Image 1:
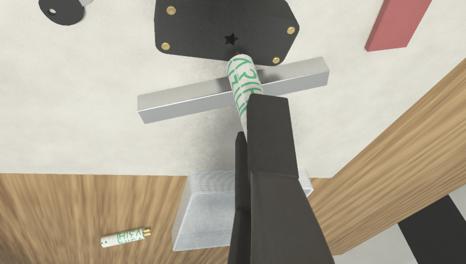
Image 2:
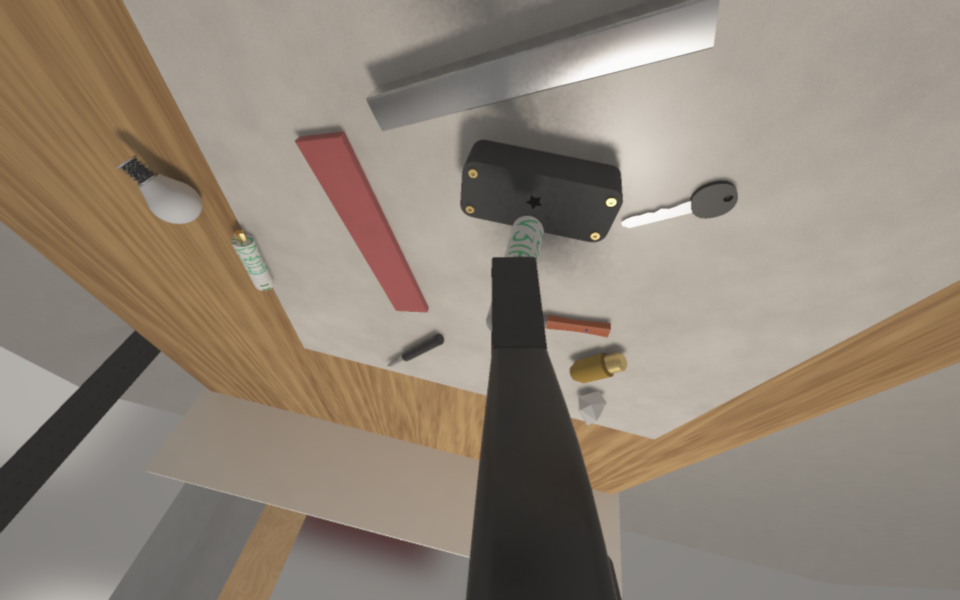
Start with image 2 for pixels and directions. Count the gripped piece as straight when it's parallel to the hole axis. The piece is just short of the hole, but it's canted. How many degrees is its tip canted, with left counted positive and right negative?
-2°

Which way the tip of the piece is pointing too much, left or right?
It points too much to the right.

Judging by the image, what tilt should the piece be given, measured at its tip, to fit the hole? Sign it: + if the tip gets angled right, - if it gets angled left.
-2°

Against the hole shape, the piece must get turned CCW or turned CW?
CW

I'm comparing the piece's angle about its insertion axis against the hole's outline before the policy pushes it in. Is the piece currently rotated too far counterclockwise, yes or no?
Yes.
